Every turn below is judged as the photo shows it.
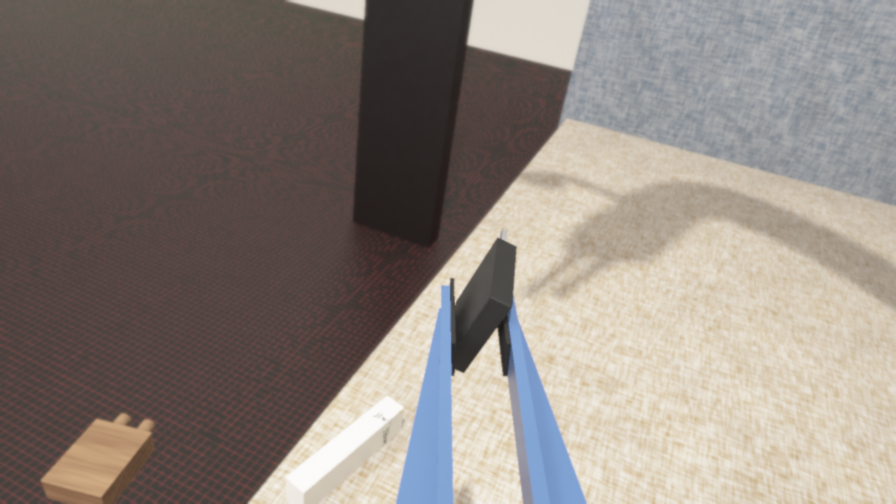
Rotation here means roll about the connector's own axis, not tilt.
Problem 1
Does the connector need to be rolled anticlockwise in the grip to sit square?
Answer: yes
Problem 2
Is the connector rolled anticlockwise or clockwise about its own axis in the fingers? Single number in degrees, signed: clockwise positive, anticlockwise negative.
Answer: 24
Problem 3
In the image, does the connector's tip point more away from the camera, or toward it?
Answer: away
